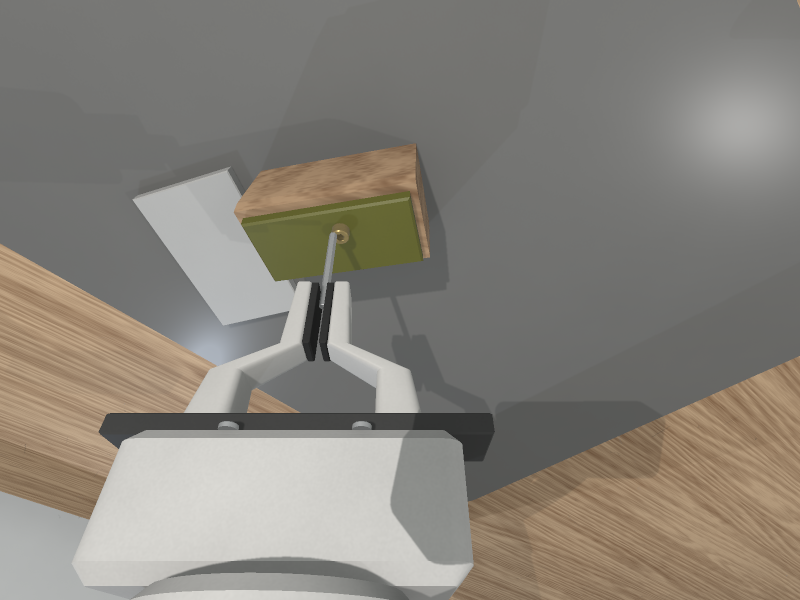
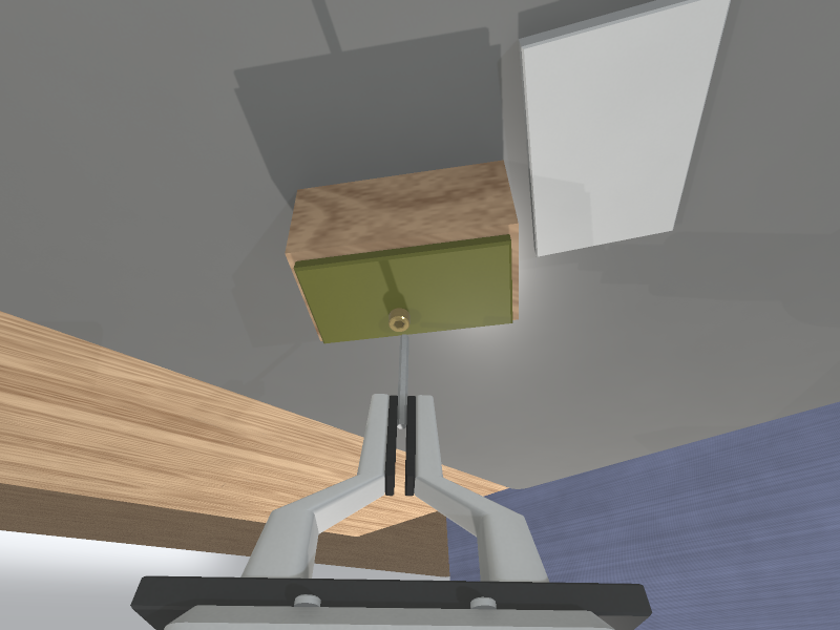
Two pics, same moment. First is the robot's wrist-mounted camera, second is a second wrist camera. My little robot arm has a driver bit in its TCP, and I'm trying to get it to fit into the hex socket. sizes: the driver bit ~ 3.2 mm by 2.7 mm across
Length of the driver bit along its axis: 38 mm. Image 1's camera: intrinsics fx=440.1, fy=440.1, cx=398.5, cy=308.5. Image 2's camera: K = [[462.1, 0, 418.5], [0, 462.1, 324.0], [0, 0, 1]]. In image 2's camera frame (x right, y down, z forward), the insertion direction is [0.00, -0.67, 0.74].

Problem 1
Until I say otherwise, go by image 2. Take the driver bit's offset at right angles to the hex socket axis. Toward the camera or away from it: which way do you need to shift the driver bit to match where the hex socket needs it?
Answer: Toward
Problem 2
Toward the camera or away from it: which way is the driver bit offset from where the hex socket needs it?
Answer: Away
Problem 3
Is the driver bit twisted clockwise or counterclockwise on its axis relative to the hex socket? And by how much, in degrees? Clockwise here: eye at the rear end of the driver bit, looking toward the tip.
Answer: Can't tell exactly from this view: probably between 37° clockwise and 0°. I'd look again from closer, or from another side.
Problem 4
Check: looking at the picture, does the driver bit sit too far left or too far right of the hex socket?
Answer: Too far right
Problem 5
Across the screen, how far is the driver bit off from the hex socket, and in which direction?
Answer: 2 mm to the right
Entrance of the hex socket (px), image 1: [339, 237]
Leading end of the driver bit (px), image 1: [333, 234]
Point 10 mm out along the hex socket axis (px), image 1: [337, 254]
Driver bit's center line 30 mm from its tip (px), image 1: [325, 290]
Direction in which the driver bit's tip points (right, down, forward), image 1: [0.00, -0.77, 0.64]
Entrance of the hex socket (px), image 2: [399, 324]
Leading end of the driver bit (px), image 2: [404, 336]
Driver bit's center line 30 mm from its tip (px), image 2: [402, 404]
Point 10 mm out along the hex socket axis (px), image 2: [398, 345]
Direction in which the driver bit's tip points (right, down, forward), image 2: [0.00, -0.67, 0.74]
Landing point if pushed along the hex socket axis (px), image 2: [404, 332]
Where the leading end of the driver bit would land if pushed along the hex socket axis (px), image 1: [333, 231]
